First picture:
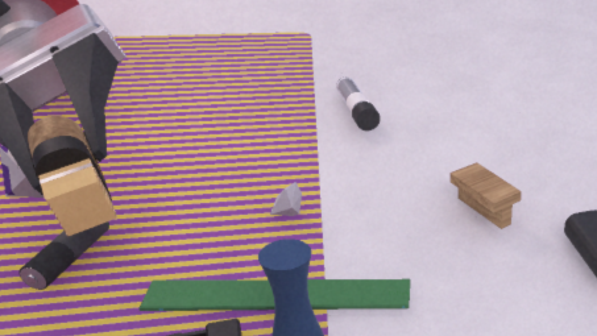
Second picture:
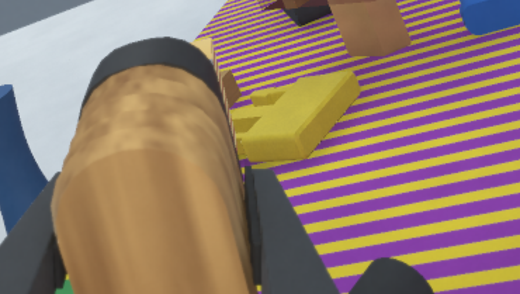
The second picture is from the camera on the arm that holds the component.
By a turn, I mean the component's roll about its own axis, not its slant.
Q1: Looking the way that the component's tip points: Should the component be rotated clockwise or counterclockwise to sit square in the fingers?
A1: Clockwise

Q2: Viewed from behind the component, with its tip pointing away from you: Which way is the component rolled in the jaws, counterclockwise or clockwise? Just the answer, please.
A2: Counterclockwise

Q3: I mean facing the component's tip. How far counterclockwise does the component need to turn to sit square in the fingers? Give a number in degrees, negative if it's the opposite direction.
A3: 13

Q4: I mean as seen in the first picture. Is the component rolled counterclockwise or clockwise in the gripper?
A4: Clockwise
